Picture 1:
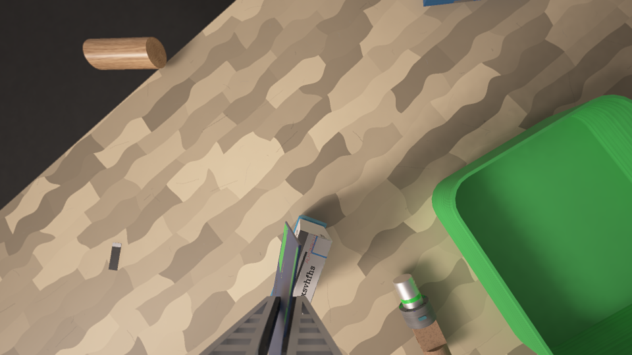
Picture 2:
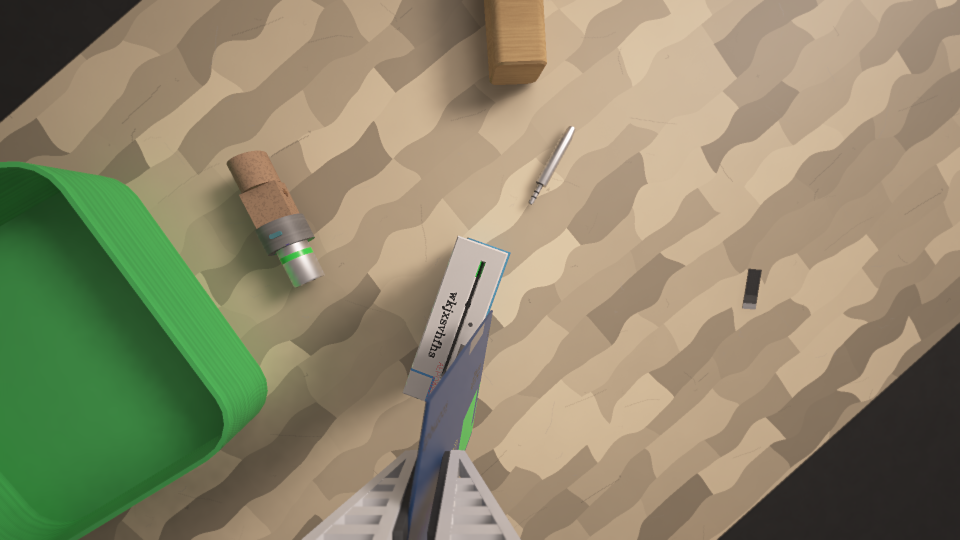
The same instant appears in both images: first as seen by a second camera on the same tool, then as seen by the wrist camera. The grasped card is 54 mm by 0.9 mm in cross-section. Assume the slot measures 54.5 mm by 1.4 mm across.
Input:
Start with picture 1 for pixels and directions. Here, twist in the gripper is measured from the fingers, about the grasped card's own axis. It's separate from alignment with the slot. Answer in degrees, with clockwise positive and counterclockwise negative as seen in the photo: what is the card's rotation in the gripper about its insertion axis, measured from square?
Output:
+10°
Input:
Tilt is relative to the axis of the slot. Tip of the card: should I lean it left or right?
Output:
Right.
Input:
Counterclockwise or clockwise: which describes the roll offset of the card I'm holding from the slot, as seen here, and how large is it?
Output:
Counterclockwise, 10°.
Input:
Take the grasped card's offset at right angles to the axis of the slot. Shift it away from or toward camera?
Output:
Away
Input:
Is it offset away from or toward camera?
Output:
Toward
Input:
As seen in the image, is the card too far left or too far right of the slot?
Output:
Too far left
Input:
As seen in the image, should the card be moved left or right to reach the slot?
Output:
Right
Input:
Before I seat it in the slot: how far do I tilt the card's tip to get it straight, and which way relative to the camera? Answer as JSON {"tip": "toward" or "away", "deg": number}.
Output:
{"tip": "toward", "deg": 4}
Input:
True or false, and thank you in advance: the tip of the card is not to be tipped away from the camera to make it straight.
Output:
True
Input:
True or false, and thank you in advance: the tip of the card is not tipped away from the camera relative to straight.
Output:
False
